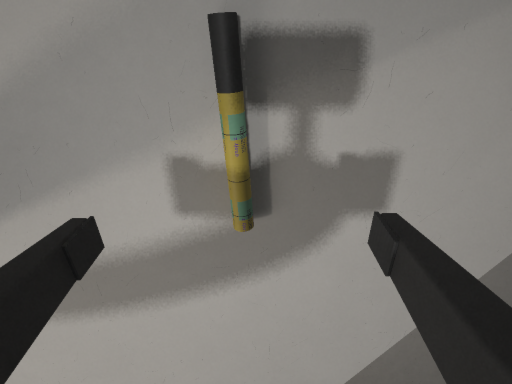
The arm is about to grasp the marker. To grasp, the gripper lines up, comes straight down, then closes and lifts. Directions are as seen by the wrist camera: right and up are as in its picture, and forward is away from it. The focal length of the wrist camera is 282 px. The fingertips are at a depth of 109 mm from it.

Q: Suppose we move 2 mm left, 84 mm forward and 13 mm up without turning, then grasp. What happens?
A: The fingers miss it, and close on air.
